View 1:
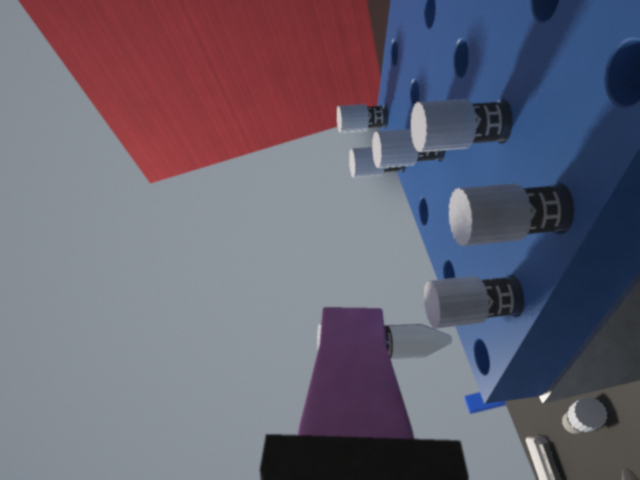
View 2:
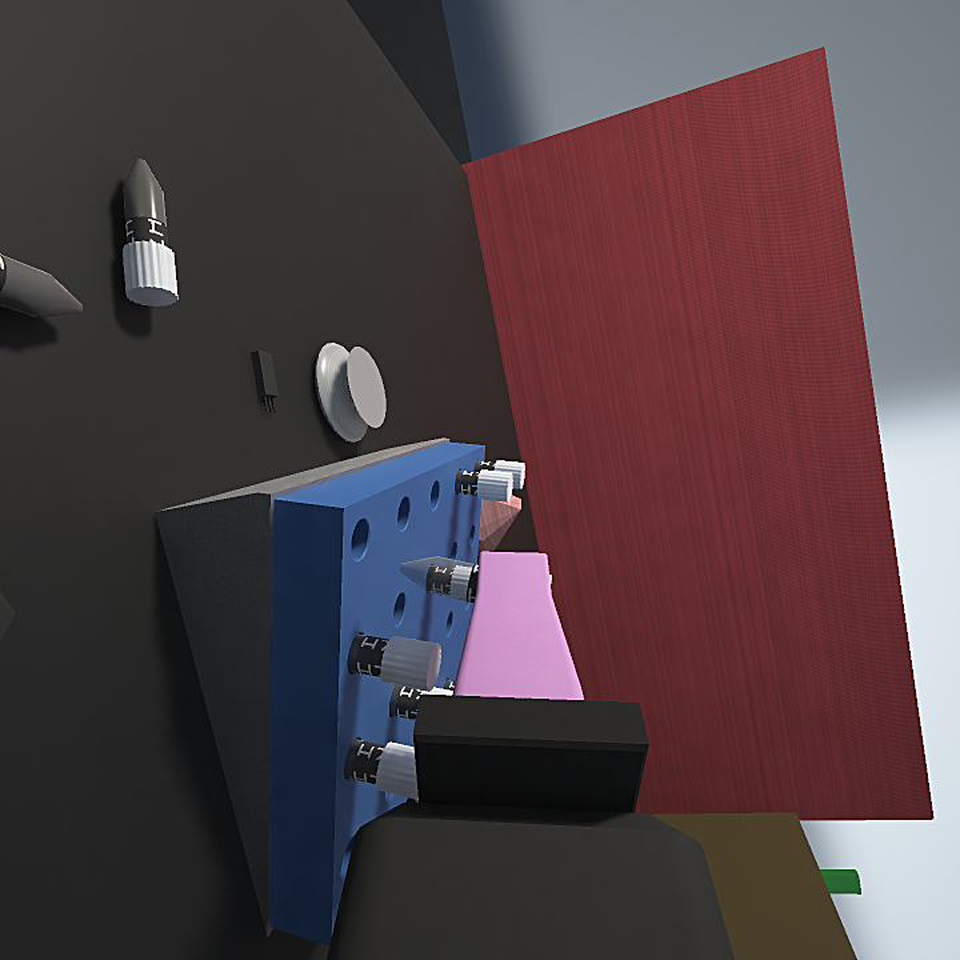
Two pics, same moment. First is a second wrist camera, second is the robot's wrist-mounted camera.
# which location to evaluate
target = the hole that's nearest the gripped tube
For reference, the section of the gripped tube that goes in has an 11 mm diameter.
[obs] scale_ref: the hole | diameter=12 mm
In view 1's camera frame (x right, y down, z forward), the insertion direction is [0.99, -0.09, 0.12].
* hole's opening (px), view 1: x=481, y=356
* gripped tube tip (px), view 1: x=450, y=339
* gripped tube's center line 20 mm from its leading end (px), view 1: x=392, y=341
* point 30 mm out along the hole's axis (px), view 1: x=396, y=367
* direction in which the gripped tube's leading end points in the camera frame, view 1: [0.99, -0.01, 0.15]
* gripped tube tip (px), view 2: x=401, y=567
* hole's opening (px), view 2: x=360, y=539
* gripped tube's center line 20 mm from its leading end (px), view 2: x=466, y=581
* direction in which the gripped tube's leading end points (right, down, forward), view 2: [-0.97, -0.18, 0.18]
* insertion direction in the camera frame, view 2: [-0.97, -0.10, 0.23]
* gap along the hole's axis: 12 mm
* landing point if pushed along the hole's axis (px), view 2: x=365, y=562
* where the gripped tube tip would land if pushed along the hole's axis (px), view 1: x=483, y=335

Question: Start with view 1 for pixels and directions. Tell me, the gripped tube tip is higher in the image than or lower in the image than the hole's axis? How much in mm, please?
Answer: higher, 7 mm

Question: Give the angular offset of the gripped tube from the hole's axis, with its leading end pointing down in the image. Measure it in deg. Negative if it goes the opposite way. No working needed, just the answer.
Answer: +4

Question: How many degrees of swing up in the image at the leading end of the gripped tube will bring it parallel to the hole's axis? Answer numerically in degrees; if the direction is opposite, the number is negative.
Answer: +4

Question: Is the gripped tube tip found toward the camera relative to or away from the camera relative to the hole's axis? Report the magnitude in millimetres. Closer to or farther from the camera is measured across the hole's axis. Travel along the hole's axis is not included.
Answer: toward, 5 mm

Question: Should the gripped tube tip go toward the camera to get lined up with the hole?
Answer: no

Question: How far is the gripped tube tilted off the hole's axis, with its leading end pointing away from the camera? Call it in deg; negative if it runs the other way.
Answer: +3

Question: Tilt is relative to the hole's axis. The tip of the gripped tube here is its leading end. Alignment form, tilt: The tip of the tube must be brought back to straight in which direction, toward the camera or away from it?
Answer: The tip must be brought back 3° toward the camera.

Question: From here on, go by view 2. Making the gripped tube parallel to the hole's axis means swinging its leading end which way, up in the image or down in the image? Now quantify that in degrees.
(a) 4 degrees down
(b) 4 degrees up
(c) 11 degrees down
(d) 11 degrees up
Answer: a

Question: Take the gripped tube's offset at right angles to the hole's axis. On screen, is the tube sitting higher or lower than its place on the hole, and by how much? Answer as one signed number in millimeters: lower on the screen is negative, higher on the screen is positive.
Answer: -6 mm

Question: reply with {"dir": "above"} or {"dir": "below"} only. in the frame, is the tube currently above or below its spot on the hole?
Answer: {"dir": "below"}
